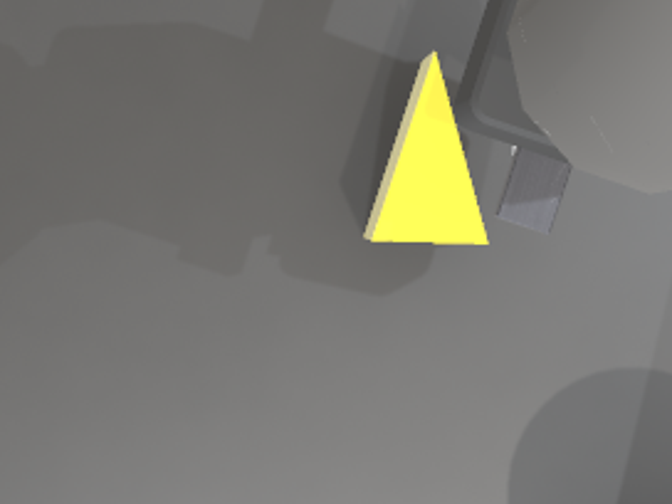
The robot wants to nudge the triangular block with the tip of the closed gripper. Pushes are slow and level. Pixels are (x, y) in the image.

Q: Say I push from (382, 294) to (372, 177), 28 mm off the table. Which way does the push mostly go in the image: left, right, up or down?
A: up

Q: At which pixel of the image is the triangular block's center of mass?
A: (425, 178)

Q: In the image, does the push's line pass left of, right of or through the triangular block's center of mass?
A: Left of it

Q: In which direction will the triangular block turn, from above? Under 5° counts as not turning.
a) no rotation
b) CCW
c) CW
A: c
